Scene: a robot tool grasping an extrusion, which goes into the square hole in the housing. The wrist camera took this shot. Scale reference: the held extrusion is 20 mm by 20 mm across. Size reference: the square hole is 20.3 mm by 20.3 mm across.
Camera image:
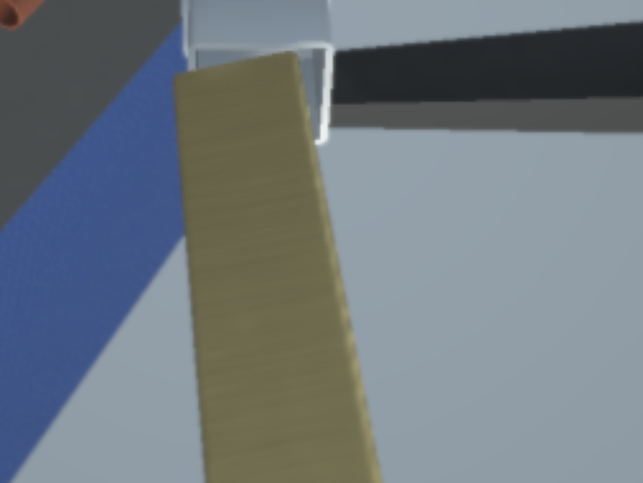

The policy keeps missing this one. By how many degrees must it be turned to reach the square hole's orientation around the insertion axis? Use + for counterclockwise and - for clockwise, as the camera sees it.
-10.6°
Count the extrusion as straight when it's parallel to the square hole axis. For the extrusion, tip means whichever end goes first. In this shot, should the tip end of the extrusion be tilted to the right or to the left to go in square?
It should be tilted to the right.
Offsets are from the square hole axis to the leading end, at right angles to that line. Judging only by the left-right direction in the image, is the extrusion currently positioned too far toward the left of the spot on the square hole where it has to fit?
Yes
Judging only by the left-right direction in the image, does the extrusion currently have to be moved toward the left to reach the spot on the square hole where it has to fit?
No
